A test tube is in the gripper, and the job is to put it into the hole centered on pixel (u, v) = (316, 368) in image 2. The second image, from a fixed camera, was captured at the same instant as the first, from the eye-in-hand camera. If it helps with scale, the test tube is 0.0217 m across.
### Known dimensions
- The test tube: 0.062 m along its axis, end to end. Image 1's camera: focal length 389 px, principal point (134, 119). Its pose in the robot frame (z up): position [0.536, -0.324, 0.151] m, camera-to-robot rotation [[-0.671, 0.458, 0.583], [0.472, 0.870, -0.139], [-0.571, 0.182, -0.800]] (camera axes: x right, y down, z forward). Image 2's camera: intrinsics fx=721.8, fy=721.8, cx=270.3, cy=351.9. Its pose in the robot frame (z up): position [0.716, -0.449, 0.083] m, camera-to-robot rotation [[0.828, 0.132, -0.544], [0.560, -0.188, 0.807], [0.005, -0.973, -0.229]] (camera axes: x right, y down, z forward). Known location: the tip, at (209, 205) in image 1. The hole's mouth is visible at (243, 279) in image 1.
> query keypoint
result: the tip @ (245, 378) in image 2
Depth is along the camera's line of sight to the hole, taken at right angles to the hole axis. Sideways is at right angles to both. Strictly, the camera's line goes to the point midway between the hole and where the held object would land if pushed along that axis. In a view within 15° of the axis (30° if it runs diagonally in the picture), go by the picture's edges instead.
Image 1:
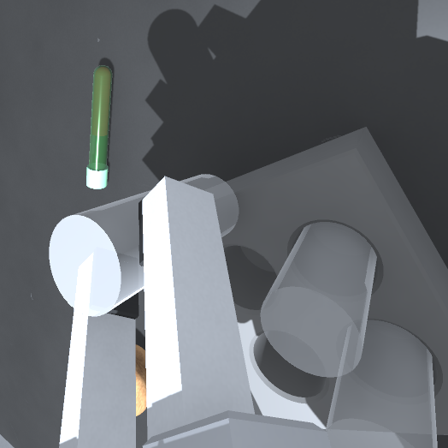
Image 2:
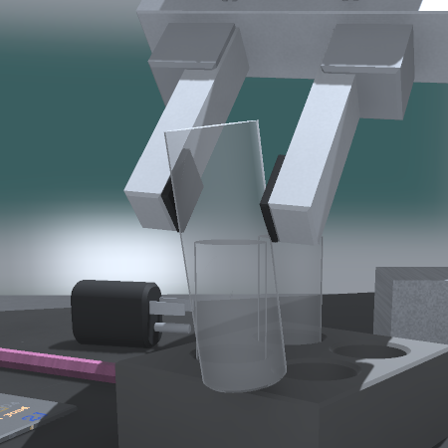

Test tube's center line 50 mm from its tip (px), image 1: (117, 248)
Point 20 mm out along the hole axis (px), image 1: (220, 313)
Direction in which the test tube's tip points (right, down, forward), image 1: [0.60, -0.03, 0.80]
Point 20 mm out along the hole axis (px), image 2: (317, 299)
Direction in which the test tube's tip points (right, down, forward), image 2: [0.11, 0.94, 0.32]
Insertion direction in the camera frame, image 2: [0.00, 0.97, 0.23]
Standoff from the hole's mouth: 2.8 mm
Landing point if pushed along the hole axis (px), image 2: (245, 388)
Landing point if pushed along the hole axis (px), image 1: (213, 202)
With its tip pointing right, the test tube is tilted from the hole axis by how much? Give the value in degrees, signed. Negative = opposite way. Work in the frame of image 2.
7
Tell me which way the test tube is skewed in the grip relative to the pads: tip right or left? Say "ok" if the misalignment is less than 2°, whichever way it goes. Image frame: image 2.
Right
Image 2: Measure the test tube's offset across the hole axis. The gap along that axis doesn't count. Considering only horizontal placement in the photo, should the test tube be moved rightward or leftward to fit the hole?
It should be moved rightward.
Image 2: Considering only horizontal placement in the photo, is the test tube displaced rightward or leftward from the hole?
It's displaced leftward.
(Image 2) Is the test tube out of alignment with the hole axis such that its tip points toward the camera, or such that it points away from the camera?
Away
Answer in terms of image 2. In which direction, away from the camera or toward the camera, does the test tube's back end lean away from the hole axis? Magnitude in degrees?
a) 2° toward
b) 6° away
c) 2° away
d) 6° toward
d
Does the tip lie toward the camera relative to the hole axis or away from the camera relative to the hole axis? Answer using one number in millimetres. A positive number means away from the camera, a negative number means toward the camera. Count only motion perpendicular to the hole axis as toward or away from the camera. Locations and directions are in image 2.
-21.0
